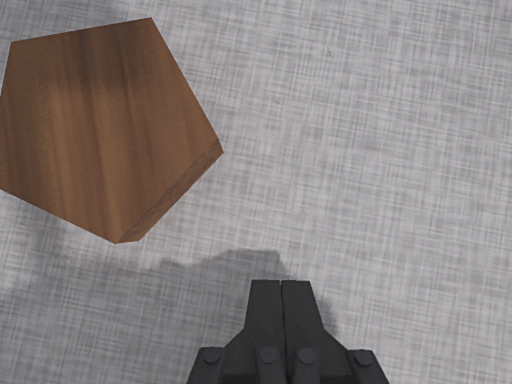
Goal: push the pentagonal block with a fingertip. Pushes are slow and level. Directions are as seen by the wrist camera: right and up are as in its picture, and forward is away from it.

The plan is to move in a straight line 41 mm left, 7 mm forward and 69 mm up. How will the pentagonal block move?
It slides, and turns counterclockwise by about 25° (seen from above).
